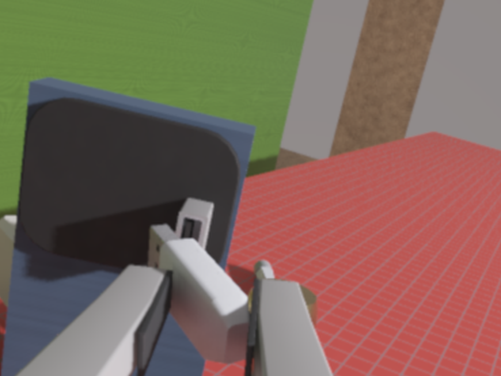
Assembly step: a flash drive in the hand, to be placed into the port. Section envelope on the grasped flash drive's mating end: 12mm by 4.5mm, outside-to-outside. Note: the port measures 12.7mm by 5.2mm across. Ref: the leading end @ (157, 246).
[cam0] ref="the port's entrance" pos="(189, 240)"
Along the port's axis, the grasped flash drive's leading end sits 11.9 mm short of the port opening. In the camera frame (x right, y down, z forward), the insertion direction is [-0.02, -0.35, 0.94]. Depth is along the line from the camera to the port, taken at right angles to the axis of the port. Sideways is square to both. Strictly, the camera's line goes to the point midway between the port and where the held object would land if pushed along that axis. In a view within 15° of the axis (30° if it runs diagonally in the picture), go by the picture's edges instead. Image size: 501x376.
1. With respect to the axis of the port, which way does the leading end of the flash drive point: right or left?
left
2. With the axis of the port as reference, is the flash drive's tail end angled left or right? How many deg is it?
right, 33°
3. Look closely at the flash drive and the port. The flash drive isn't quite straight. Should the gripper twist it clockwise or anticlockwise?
clockwise
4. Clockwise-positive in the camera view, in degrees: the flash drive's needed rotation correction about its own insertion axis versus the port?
7°
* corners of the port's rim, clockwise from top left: (183, 216), (202, 220), (194, 263), (175, 259)
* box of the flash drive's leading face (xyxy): [147, 224, 167, 267]
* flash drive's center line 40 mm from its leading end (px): (227, 331)
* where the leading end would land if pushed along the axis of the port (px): (164, 232)
